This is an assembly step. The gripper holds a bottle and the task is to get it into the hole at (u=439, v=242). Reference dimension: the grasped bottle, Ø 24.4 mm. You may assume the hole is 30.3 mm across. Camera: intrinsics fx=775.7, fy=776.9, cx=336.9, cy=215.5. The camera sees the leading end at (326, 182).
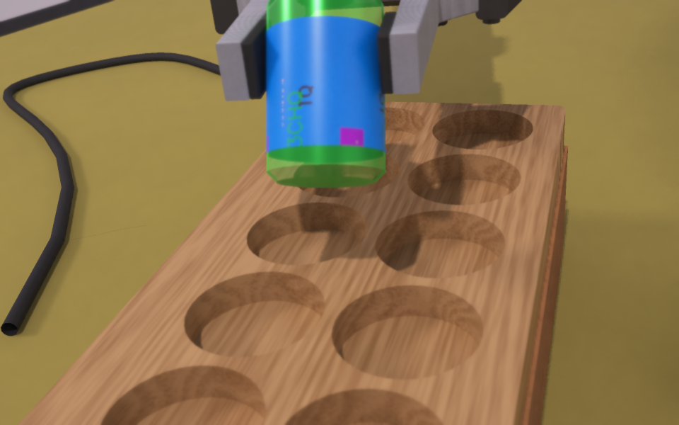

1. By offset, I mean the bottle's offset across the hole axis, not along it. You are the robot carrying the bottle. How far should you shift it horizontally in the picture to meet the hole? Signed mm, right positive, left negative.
+23.6 mm
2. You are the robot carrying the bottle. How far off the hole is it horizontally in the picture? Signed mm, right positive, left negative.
-23.6 mm
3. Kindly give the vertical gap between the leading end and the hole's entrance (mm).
25.7
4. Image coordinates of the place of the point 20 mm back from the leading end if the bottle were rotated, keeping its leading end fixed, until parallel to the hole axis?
(315, 89)
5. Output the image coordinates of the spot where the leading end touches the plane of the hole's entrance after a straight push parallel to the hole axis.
(338, 285)
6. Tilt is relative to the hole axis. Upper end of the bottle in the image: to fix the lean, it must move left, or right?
left
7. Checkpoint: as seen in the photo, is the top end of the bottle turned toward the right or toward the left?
right
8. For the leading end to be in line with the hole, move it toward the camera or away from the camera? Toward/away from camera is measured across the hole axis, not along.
away
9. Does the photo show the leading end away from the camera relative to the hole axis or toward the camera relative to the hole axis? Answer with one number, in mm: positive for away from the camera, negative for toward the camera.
-15.2
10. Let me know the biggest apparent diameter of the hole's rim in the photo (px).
129
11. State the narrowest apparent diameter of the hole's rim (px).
67
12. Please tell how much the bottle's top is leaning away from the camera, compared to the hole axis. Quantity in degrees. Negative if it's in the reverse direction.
34
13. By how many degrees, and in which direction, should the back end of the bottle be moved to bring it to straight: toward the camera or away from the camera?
34°, toward the camera
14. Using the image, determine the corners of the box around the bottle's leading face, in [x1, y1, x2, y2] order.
[276, 176, 375, 187]
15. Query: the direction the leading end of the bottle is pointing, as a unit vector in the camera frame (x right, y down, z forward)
[0.01, 1.00, -0.07]
